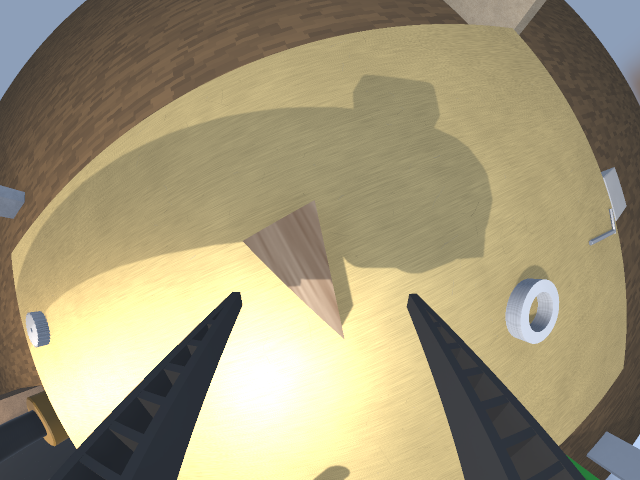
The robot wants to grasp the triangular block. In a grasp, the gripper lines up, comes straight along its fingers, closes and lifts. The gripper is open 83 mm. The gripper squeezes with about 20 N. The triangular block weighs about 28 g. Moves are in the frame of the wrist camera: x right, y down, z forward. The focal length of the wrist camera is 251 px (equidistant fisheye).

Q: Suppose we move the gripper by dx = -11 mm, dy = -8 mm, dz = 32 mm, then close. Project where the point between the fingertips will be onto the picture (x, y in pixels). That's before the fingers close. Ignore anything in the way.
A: [305, 276]

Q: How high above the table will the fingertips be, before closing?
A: 10 mm

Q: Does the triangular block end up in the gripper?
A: Yes.
